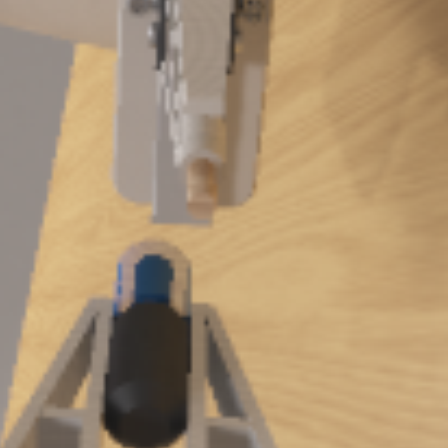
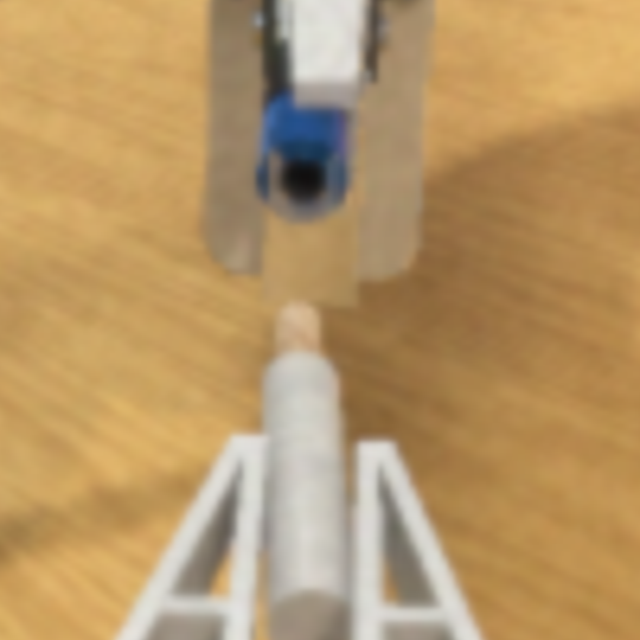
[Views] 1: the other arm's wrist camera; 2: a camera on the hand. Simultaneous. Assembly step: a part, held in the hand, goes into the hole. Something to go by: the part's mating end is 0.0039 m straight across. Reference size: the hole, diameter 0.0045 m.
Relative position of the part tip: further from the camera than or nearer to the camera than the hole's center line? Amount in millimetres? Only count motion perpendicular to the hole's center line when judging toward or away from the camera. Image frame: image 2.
further, 5.7 mm
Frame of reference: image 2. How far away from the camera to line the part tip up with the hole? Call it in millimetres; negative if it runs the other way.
-5.7
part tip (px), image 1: (201, 206)
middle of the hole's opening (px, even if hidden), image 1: (154, 272)
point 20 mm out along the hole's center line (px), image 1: (158, 198)
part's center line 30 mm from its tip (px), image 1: (201, 123)
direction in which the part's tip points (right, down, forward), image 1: [-0.01, 0.45, -0.90]
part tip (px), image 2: (297, 322)
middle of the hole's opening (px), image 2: (302, 181)
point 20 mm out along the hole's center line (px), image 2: (299, 272)
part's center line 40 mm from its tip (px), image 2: (309, 575)
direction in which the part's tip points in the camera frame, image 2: [-0.06, -0.48, 0.88]
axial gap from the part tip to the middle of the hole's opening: 18.4 mm
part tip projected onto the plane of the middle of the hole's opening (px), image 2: (300, 236)
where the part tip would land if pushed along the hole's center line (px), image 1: (201, 275)
